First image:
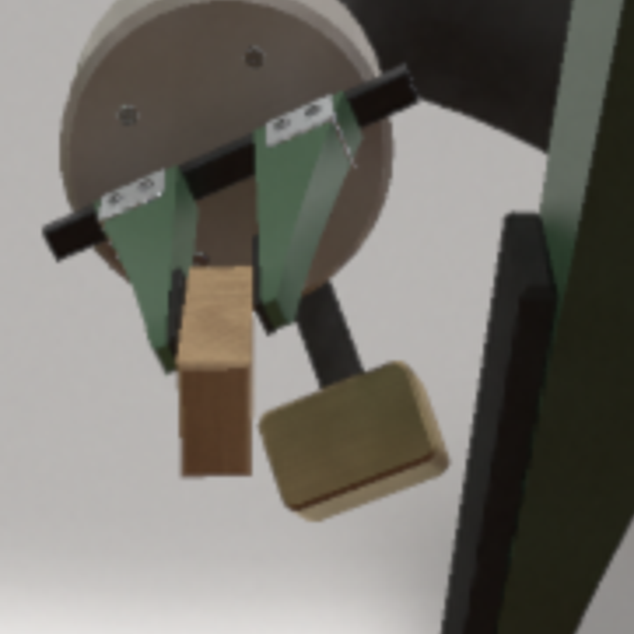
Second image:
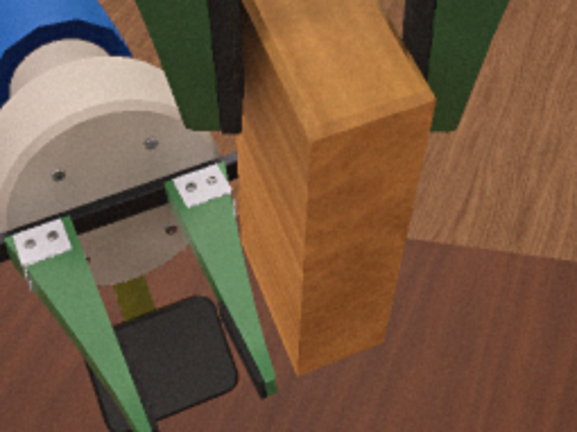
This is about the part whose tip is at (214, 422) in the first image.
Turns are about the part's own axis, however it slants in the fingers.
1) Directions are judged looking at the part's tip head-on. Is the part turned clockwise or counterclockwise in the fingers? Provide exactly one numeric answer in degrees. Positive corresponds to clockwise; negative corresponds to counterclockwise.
23

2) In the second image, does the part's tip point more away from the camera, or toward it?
away

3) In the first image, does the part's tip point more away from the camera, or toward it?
toward
